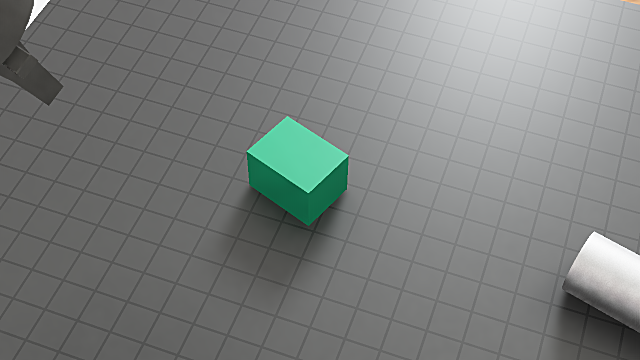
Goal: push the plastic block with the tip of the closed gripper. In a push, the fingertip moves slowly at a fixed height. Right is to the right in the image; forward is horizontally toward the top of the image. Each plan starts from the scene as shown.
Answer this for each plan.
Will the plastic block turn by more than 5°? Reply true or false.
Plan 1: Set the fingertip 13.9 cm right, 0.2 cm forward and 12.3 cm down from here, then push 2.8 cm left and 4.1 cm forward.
true
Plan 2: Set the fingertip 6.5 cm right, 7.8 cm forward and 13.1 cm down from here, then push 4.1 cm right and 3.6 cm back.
true
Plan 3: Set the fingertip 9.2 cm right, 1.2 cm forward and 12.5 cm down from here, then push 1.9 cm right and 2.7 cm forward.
false
